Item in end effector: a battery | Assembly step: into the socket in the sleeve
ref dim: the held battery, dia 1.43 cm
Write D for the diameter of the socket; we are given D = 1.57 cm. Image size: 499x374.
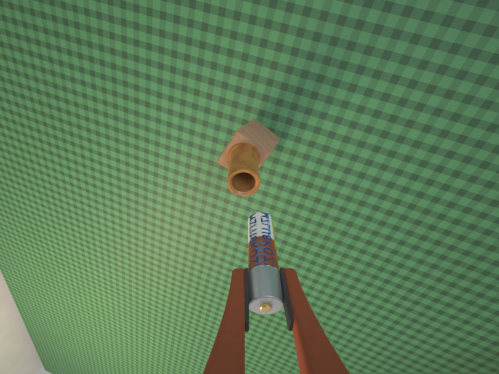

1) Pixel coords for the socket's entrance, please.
[243, 183]
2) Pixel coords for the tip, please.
[260, 220]
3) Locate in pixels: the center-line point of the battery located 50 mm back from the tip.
[266, 306]
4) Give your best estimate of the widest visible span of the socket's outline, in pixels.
24 px
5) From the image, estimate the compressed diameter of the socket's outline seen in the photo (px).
20 px
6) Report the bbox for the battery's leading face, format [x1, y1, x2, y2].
[248, 211, 272, 229]
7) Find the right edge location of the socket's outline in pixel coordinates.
[255, 183]
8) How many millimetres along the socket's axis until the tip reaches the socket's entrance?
22.8 mm
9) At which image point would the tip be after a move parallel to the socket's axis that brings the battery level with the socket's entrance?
[258, 195]
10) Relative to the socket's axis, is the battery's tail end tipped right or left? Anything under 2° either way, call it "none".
none
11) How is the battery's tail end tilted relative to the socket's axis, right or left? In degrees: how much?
0°
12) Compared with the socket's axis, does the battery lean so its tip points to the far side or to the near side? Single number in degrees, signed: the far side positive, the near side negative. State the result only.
2
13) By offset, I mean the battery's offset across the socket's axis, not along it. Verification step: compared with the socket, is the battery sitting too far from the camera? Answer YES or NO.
YES
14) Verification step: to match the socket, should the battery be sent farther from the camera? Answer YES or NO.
NO
